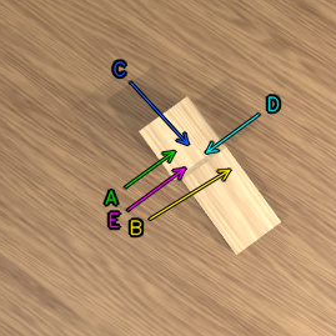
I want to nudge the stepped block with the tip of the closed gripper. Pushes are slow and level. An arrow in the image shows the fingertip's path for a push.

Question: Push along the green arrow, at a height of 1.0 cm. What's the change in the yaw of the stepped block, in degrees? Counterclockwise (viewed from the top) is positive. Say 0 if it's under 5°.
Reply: -16
